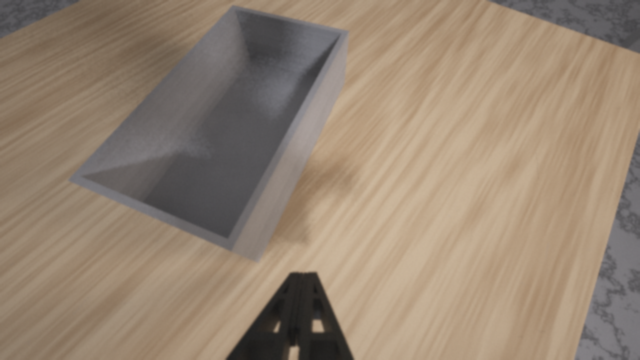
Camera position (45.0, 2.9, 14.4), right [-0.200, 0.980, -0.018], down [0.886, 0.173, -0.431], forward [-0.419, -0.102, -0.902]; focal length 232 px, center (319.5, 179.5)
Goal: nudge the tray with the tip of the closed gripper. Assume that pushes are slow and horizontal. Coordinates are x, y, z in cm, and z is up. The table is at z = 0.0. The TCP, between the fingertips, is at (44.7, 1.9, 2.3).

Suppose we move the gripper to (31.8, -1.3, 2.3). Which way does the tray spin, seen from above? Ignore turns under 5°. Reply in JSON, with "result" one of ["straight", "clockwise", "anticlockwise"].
{"result": "anticlockwise"}
